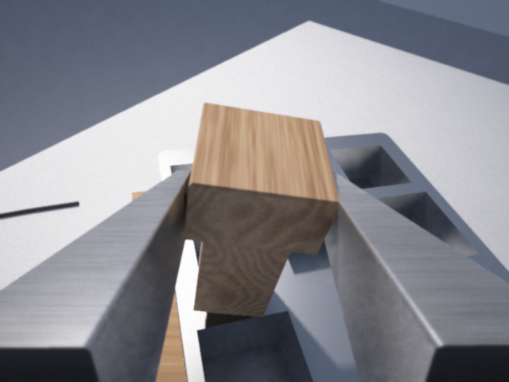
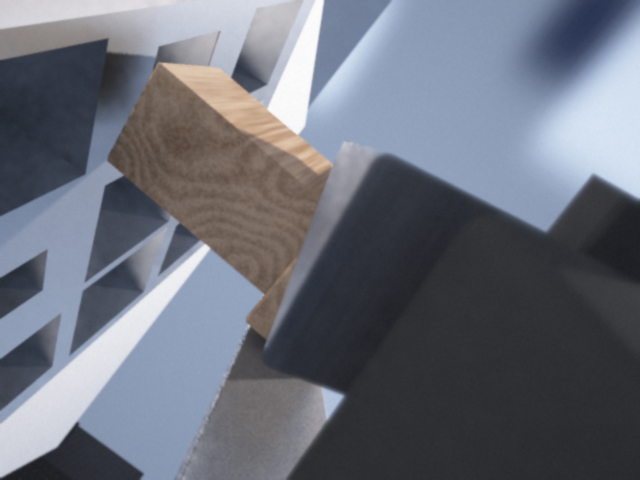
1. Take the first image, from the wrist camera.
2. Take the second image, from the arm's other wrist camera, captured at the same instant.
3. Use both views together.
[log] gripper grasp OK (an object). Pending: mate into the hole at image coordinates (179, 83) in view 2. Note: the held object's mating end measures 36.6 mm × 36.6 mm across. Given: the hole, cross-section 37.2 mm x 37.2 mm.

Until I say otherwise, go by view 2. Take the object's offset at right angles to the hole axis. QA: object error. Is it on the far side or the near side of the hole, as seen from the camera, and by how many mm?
Near side, 25.5 mm
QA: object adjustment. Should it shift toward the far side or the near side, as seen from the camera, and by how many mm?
Far side, 25.5 mm
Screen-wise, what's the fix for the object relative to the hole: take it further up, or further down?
Take it further up on the screen.
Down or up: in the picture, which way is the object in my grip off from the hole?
down
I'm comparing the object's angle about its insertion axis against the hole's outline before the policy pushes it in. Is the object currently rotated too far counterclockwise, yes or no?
No.
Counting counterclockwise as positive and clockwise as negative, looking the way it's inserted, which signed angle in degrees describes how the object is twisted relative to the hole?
-15°
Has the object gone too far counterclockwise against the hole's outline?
No
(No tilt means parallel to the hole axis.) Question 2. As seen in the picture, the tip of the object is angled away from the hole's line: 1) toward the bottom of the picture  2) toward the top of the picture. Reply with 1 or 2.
2
